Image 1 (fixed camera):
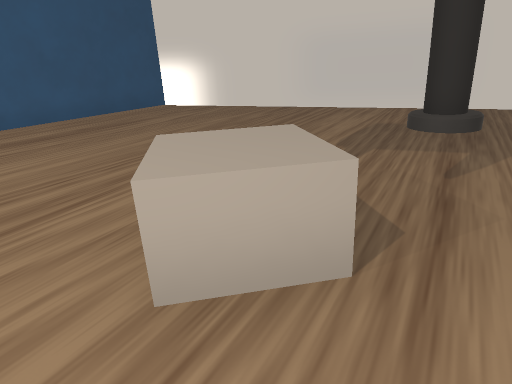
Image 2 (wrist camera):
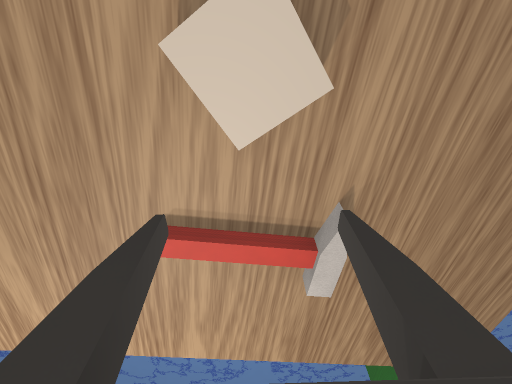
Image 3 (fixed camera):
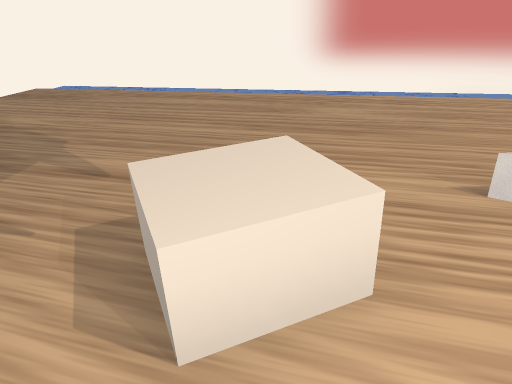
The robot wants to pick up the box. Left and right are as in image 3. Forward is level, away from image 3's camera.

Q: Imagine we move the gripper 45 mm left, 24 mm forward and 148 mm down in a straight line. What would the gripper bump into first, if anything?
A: The box
